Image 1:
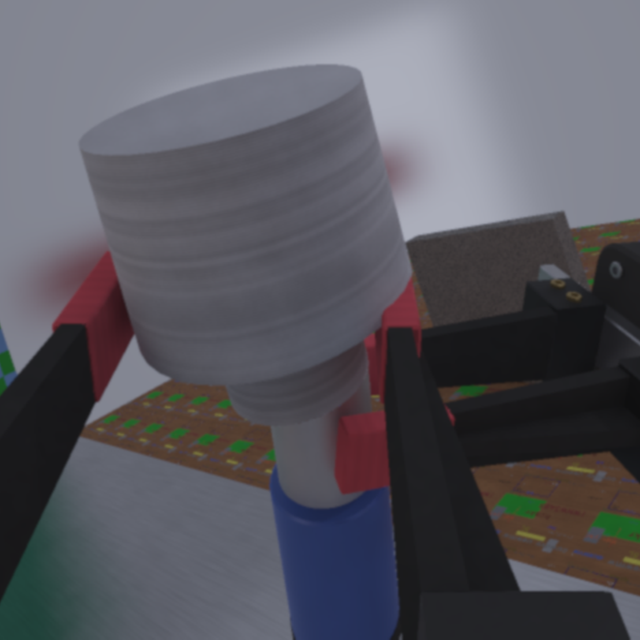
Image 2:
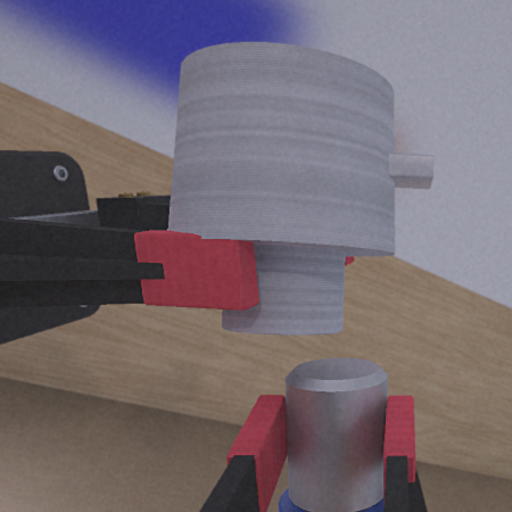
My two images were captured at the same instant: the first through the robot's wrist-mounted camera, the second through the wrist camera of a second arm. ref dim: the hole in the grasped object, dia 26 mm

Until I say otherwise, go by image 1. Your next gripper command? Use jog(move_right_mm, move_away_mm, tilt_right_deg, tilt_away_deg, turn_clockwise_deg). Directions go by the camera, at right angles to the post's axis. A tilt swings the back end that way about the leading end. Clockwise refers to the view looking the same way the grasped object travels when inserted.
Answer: jog(3.6, 14.5, 7, -1, 0)
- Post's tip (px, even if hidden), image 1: [315, 362]
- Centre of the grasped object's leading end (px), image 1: [299, 375]
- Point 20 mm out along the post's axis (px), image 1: [305, 285]
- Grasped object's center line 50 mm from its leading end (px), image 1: [236, 146]
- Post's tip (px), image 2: [336, 368]
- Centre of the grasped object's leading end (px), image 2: [283, 329]
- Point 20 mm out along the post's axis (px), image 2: [335, 284]
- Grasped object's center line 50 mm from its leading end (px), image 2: [290, 123]
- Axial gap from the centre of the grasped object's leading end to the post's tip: 8.1 mm
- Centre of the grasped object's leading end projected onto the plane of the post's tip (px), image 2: [284, 361]
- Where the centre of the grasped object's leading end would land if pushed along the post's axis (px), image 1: [303, 407]
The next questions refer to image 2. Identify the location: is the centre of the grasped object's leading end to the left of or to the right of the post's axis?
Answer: Left
